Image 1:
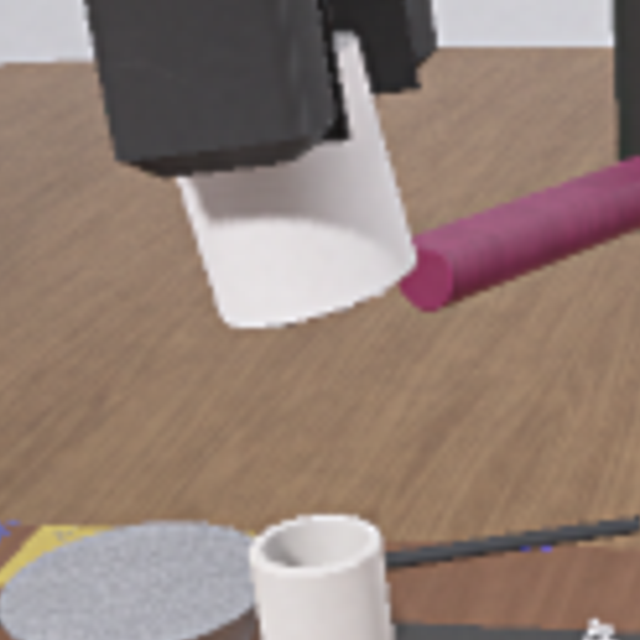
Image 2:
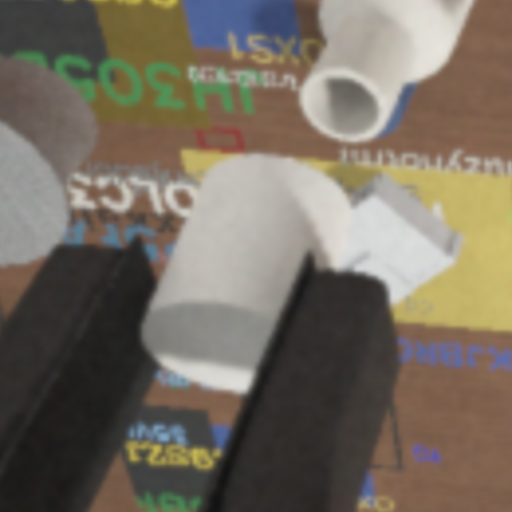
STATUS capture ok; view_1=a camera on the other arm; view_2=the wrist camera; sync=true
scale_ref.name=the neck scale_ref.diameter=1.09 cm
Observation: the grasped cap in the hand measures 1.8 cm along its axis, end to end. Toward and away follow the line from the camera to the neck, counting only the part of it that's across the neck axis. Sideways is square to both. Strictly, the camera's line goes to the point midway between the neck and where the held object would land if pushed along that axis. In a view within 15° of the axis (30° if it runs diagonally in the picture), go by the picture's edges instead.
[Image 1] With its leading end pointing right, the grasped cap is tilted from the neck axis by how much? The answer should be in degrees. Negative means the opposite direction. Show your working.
Leading end at [319, 288]
10 mm back along its center line: [282, 165]
If it were straight, that would be at [307, 161]
The difference has a component of 25.1 px left
At about 13.25 px/mm, that's 25.1 / 13.25 = 1.9 mm
Its tail end leans asin(1.9 / 10) = 11° that way, so its leading end points right
So: 11
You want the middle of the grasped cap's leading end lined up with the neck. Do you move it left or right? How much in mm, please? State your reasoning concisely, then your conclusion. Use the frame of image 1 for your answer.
Leading end at [319, 288], neck at [314, 542]
Gap along the axis ≈ 21.7 mm
Pushed straight on, it lands at [348, 544]
Its miss has a component of 32.8 px right
Scale that way ≈ 12.23 px/mm
Offset = 32.8 / 12.23 = 2.7 mm
So: left, 2.7 mm
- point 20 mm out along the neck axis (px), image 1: [286, 308]
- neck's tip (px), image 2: [343, 106]
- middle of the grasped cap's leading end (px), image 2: [278, 201]
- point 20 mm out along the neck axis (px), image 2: [286, 212]
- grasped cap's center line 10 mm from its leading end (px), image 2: [250, 280]
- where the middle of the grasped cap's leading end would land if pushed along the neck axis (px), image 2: [341, 86]
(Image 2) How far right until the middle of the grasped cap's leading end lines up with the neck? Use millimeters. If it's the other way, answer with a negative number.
1.3
